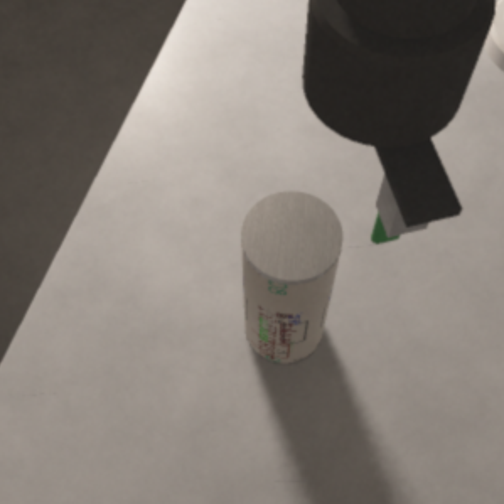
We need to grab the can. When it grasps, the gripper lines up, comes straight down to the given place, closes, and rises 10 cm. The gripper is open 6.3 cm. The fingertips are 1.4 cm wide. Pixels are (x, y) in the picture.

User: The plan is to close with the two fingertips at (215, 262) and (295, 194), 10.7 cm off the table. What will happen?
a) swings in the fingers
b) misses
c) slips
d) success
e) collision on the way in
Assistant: c
